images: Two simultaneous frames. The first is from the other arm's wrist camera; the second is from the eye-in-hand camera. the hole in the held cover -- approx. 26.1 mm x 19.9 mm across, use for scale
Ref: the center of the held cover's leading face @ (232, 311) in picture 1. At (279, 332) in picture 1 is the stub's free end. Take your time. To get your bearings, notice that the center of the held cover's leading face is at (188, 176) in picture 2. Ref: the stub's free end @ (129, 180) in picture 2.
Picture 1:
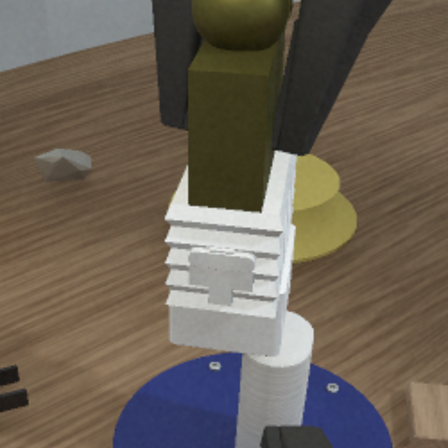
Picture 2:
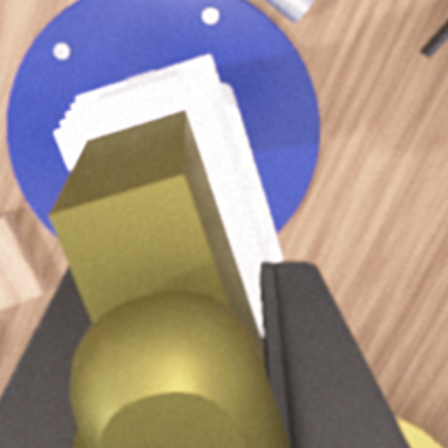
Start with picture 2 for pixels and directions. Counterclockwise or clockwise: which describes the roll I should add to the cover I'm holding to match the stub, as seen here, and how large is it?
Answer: Clockwise, 4°.
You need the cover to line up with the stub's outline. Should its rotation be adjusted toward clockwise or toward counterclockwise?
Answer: It should be adjusted toward clockwise.
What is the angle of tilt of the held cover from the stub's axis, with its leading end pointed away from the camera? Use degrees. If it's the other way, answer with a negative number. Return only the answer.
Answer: 0
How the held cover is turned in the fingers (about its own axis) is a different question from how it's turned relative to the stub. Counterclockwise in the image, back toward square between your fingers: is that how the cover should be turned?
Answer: No
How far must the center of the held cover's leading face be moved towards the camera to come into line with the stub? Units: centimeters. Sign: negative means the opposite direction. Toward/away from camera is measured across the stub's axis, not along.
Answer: -0.40
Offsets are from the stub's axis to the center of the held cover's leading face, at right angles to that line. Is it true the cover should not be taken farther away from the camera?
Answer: No
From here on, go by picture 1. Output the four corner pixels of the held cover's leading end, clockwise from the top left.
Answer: (192, 271), (290, 283), (278, 358), (168, 344)
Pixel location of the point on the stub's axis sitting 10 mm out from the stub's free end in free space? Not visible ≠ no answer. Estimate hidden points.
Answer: (282, 301)
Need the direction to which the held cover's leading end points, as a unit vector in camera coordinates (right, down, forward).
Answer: [0.06, 0.79, 0.61]
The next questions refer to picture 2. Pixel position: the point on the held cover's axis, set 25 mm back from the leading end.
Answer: (188, 220)
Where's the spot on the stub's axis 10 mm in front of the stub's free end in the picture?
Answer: (125, 196)
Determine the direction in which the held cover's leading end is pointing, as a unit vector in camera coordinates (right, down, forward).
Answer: [0.00, -0.33, 0.94]
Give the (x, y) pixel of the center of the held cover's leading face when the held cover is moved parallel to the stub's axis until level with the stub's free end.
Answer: (189, 171)
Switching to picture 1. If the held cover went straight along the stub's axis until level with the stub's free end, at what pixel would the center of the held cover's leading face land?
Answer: (232, 321)
